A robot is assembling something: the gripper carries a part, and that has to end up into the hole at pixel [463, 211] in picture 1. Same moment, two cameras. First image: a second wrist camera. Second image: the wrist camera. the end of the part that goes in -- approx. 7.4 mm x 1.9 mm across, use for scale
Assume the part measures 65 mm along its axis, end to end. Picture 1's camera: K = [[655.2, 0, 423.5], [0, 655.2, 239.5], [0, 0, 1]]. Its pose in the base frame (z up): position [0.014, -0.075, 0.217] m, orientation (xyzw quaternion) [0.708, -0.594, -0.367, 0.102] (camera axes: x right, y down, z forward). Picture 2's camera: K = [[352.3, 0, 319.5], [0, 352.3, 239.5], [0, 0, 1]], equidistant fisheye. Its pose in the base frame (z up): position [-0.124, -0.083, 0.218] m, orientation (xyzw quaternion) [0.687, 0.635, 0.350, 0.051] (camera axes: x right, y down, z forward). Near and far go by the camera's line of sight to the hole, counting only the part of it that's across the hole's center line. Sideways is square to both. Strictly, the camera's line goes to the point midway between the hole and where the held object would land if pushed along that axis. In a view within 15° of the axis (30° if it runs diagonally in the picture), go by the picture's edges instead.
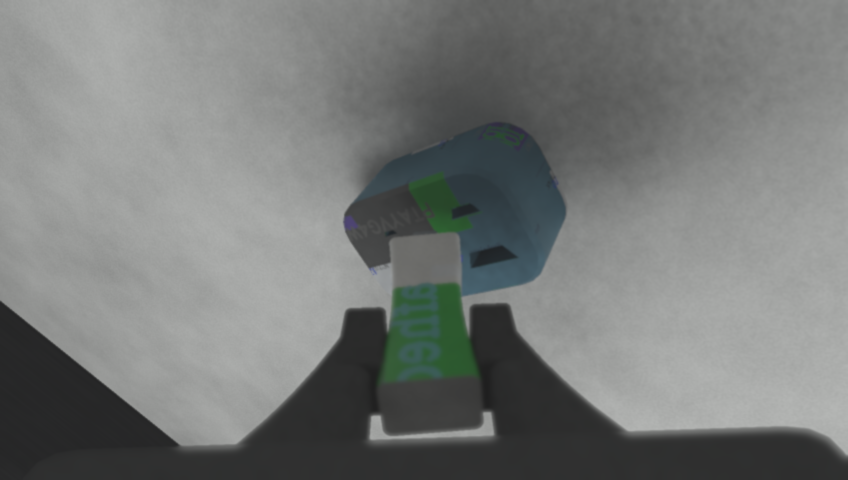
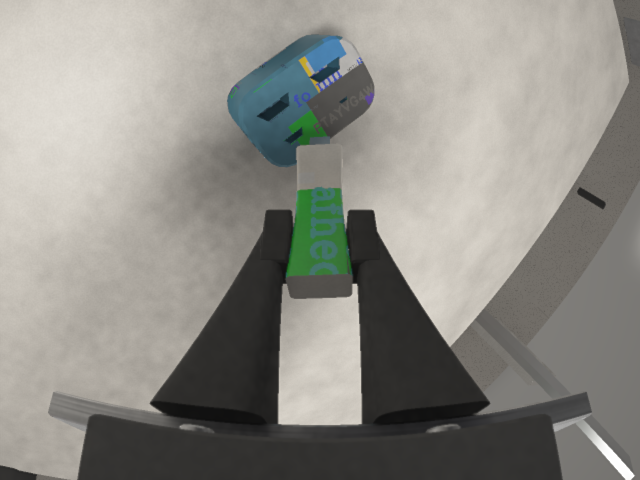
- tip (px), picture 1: [425, 234]
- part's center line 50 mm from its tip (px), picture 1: [429, 351]
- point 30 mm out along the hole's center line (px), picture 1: [413, 287]
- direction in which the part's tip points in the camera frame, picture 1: [-0.01, -0.41, 0.91]
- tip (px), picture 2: [319, 138]
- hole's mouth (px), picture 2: [295, 136]
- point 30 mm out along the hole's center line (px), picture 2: [328, 162]
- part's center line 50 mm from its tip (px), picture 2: [319, 240]
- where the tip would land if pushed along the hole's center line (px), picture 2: [308, 131]
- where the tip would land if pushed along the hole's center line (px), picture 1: [441, 210]
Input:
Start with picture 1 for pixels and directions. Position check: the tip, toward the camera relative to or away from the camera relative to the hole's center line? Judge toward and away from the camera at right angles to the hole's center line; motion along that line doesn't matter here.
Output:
away
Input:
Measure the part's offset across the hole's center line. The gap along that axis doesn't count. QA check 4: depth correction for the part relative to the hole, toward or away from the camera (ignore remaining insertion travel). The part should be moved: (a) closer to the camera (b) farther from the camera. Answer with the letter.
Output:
a
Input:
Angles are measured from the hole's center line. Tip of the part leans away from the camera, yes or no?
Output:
Yes
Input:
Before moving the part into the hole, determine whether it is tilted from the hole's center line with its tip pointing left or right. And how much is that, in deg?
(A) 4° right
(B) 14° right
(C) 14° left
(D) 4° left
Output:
C
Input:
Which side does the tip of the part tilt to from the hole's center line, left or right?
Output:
left
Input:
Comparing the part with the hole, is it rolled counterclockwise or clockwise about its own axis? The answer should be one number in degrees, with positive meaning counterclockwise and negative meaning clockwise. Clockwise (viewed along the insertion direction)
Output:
-25
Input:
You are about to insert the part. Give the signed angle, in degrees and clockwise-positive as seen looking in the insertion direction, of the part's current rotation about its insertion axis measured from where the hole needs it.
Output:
+25°
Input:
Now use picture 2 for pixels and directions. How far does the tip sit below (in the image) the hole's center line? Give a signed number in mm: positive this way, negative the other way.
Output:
-1
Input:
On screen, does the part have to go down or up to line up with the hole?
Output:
Down
